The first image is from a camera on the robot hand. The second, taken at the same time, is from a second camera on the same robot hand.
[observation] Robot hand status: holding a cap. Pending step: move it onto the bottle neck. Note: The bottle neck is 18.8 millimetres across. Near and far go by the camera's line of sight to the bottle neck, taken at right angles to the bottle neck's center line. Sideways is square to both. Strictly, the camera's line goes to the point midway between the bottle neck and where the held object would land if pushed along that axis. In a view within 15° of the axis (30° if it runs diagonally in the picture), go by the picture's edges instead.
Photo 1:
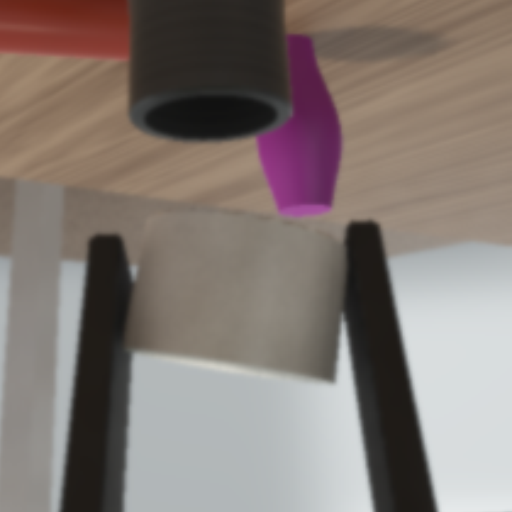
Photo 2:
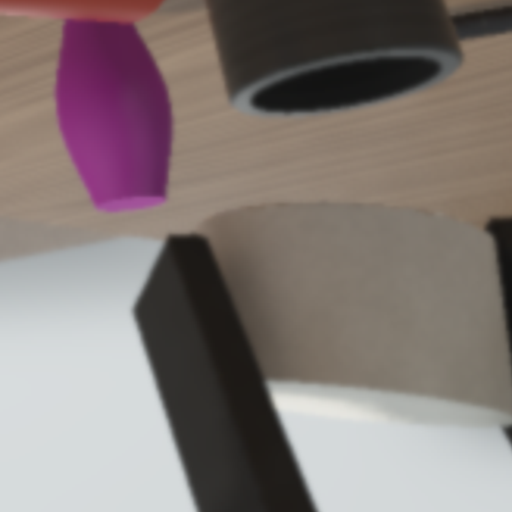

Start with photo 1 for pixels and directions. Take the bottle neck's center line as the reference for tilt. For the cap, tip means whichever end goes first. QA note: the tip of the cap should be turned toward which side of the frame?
Left
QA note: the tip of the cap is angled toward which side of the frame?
Right
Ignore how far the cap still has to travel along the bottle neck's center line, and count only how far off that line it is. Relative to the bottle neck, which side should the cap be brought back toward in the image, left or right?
Left
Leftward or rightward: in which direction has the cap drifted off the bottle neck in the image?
Rightward
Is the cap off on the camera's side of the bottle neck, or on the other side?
the other side
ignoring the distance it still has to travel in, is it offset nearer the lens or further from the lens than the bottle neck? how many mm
further from the lens, 13.8 mm
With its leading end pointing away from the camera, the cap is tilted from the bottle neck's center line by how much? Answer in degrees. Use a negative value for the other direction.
1
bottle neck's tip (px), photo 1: (211, 118)
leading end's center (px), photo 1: (247, 236)
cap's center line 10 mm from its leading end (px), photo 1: (235, 318)
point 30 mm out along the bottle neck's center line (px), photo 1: (221, 404)
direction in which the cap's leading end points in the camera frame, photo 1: [0.15, -0.91, 0.40]
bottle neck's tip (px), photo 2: (342, 86)
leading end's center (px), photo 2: (334, 237)
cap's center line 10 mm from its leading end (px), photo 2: (342, 342)
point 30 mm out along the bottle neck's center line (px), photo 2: (447, 452)
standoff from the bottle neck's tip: 11.0 mm
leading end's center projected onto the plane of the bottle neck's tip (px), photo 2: (306, 129)
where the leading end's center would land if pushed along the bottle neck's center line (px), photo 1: (242, 152)
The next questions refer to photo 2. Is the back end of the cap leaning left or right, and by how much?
Left, 10°
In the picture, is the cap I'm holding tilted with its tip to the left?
No
